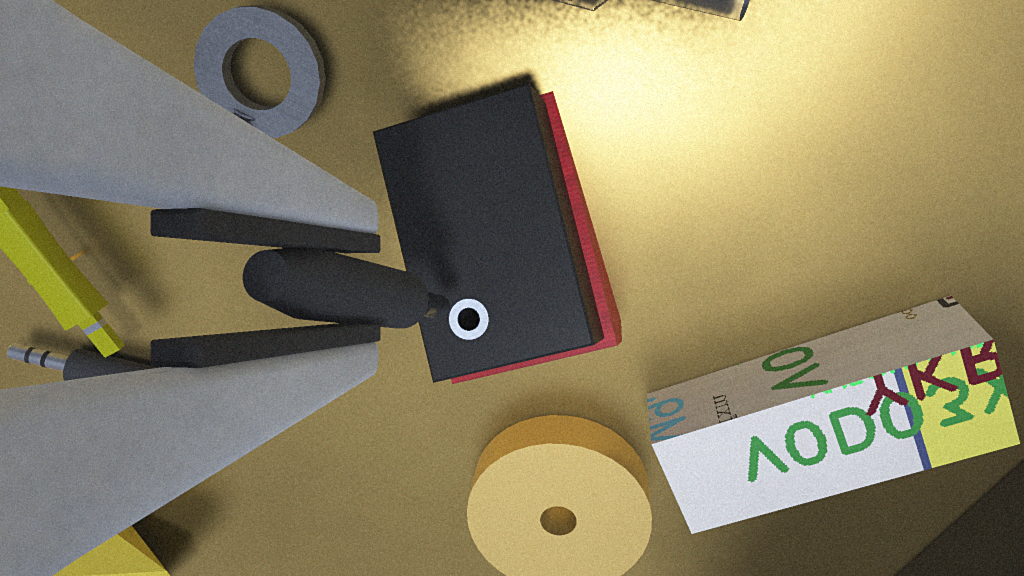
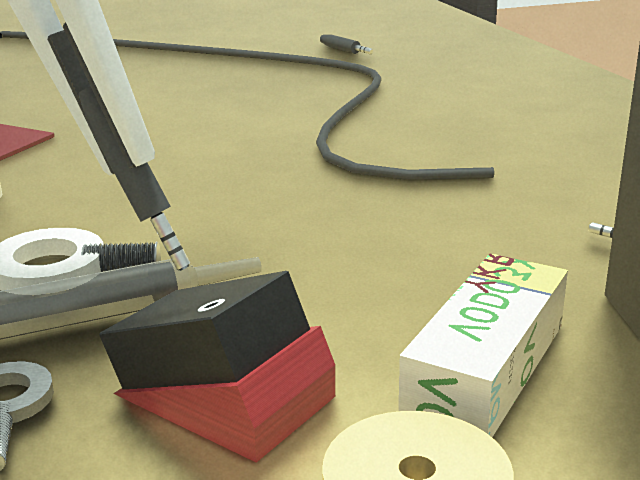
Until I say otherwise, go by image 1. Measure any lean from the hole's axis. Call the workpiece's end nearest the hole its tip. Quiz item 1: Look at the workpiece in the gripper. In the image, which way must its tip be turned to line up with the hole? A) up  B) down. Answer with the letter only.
A
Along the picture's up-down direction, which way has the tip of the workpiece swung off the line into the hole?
Downward
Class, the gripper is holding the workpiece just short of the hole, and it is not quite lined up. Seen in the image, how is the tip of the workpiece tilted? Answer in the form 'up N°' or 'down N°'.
down 6°
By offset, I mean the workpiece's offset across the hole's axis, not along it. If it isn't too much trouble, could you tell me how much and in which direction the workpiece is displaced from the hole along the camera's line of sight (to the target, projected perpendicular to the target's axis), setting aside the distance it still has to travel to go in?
1.3 mm away from the camera
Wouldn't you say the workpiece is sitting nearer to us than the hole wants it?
No
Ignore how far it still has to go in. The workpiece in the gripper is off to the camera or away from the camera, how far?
Away from the camera, 1.3 mm.
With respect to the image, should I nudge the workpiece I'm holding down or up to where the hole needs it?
down
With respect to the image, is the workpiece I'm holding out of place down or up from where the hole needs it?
up
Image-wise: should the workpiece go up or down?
Down
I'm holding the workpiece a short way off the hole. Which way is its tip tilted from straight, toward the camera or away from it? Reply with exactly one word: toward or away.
toward
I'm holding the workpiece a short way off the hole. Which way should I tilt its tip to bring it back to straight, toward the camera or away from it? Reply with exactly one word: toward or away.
away
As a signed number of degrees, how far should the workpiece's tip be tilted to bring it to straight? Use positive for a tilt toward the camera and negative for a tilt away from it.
-3°
